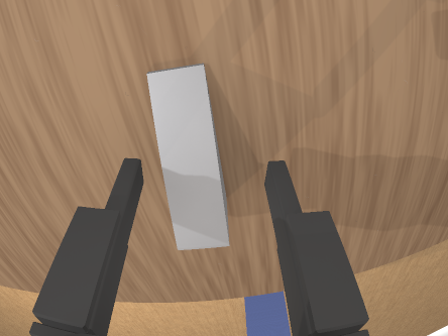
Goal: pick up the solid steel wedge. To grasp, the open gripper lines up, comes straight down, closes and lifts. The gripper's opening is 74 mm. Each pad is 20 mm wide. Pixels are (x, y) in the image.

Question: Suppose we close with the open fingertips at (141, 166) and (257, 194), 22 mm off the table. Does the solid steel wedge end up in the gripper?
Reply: No.
